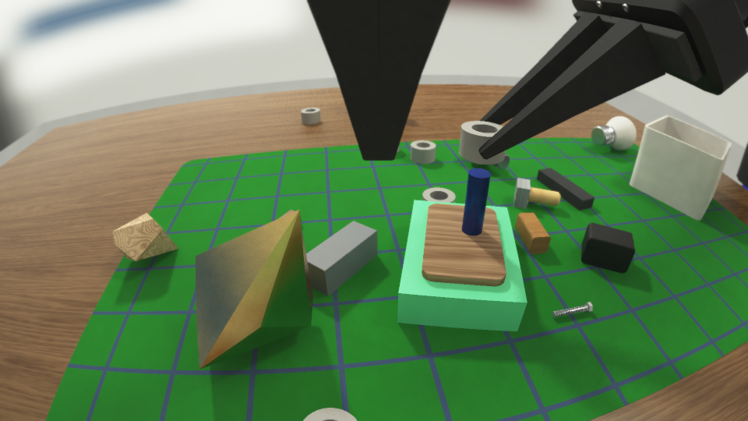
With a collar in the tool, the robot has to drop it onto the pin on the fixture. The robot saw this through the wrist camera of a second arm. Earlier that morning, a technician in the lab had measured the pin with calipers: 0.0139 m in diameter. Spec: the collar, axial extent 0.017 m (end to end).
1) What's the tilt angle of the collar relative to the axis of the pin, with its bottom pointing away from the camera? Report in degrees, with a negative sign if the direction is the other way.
0
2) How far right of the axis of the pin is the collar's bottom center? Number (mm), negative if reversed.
-0.1
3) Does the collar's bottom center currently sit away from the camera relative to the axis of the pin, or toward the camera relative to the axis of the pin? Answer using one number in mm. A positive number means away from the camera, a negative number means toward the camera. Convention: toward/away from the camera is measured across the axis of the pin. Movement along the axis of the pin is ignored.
-0.1
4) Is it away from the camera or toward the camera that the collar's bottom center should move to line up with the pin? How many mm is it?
Away, 0.1 mm
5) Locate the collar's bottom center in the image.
(481, 155)
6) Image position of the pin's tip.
(479, 173)
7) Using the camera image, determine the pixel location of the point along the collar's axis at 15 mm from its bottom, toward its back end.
(484, 131)
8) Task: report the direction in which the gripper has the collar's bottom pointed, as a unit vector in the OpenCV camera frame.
[0.01, 0.85, 0.53]
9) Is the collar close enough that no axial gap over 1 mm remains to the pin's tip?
No
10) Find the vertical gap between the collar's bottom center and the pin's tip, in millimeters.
12.0 mm
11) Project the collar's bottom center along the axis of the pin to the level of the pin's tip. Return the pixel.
(479, 173)
